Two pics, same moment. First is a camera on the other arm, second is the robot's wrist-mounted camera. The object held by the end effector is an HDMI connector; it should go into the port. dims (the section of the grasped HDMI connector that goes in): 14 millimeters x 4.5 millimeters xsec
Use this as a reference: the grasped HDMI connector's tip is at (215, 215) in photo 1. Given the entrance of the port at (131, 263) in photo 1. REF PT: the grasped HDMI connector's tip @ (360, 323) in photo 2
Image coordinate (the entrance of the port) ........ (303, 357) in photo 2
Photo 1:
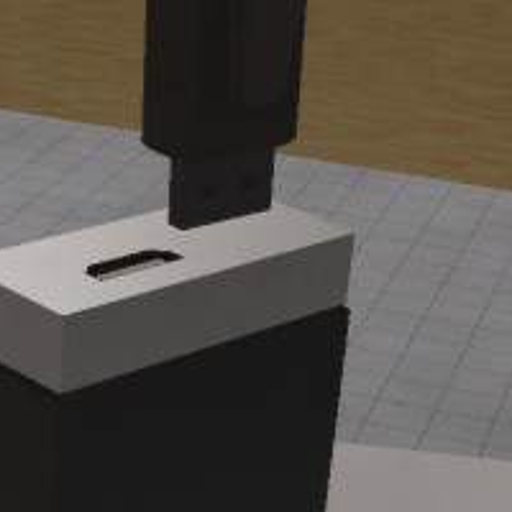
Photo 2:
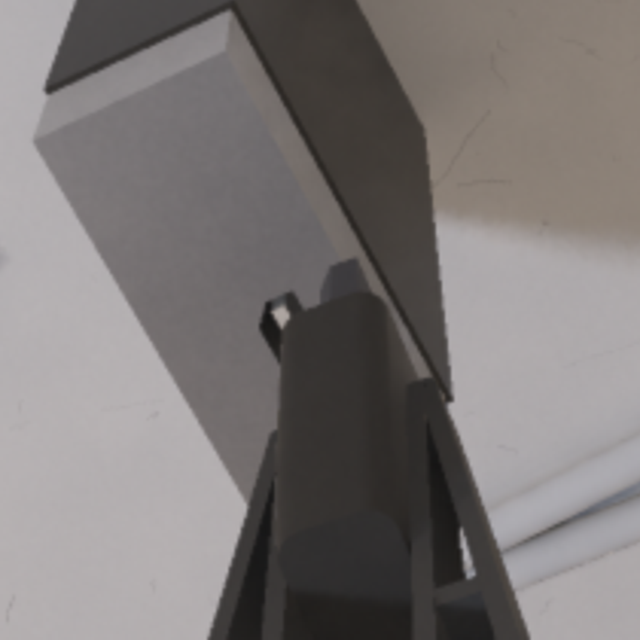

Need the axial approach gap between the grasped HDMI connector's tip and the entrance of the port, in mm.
8 mm
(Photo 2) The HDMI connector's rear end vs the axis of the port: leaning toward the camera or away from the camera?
away
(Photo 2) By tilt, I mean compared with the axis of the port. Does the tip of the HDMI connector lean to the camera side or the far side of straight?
It leans to the camera side, by 1.5°.
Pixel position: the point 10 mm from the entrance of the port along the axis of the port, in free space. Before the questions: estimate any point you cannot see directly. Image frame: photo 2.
(301, 418)
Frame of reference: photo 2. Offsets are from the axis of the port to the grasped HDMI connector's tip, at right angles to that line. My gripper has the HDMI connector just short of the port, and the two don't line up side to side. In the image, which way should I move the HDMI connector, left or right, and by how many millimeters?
Left, 6 mm
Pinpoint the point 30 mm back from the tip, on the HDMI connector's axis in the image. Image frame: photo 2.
(366, 546)
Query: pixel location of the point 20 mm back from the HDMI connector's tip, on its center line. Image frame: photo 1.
(224, 50)
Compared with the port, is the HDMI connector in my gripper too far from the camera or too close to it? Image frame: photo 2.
It's too close to the camera.
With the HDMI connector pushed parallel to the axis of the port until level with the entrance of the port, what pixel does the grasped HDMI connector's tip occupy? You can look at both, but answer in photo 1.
(210, 276)
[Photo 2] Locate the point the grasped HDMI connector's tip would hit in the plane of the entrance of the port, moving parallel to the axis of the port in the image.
(359, 279)
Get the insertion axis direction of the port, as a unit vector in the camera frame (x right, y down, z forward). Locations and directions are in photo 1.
[-0.06, 0.85, 0.52]
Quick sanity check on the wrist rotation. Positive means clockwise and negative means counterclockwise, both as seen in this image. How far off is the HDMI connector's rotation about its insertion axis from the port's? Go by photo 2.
5.3°
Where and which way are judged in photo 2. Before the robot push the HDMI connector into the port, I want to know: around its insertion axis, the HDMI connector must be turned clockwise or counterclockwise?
Counterclockwise
